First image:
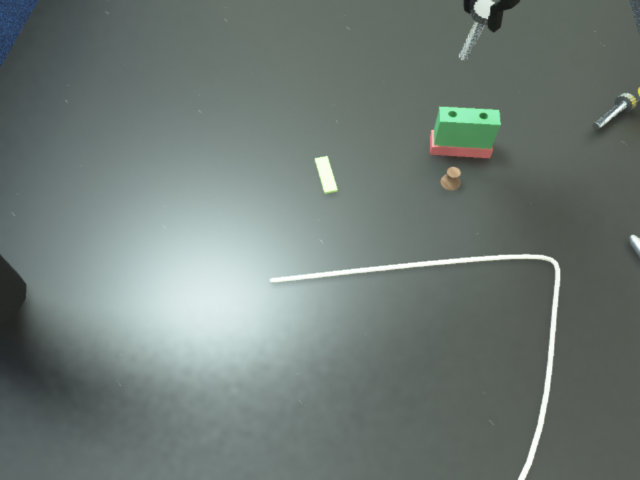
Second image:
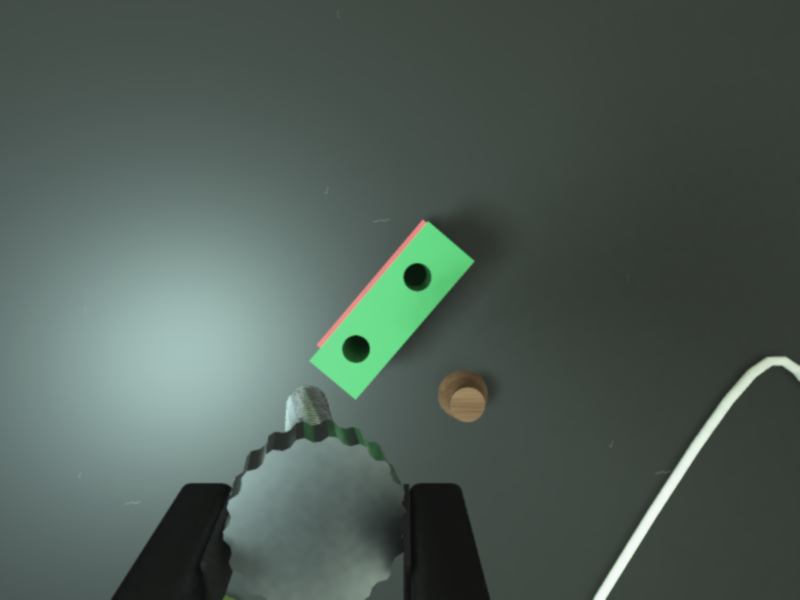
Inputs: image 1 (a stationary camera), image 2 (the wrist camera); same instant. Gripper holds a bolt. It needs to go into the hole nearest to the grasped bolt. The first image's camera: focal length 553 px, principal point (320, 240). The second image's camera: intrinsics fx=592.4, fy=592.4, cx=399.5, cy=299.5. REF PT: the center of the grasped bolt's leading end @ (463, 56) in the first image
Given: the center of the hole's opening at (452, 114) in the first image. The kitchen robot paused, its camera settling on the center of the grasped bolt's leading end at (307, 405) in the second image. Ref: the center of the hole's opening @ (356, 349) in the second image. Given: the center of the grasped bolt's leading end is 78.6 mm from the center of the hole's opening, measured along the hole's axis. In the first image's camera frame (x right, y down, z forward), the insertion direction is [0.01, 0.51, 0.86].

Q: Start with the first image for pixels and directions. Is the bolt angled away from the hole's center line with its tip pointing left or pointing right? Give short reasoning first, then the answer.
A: Tip at (463, 56)
50 mm back along its center line: (481, 20)
If it were straight, that would be at (474, 14)
The difference has a component of 7.6 px right
At about 1.08 px/mm, that's 7.6 / 1.08 = 7.0 mm
Its back end leans asin(7.0 / 50) = 8° that way, so its tip points left
Answer: left
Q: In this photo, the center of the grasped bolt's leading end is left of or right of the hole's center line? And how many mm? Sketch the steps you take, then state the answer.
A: Tip at (463, 56), hole at (452, 114)
Gap along the axis ≈ 78.6 mm
Pushed straight in, it lands at (448, 111)
Its miss has a component of 4.7 px left
Scale that way ≈ 0.89 px/mm
Offset = 4.7 / 0.89 = 5.3 mm
Answer: left, 5.3 mm
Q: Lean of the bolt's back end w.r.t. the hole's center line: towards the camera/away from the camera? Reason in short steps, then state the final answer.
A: If it were straight, the bolt would be seen about 50° from end-on
It's seen about 45° from end-on
Its back end leans 50 - 45 = 5° towards the camera, so its tip points away from the camera
Answer: towards
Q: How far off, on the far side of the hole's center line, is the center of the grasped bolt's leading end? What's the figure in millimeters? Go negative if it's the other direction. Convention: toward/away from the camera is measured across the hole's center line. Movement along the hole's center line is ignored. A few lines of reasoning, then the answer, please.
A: Tip at (463, 56), hole at (452, 114)
Gap along the axis ≈ 78.6 mm
Pushed straight in, it lands at (448, 111)
Its miss has a component of 1.6 px away from the camera
Scale that way ≈ 0.65 px/mm
Offset = 1.6 / 0.65 = 2.5 mm
Answer: 2.5
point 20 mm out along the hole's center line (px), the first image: (456, 101)
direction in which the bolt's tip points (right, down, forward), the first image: [-0.09, 0.38, 0.92]
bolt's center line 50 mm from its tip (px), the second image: (315, 485)
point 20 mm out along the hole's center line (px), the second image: (351, 358)
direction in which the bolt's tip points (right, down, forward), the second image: [-0.18, -0.07, 0.98]
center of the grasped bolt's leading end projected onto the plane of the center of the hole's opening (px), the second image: (340, 352)
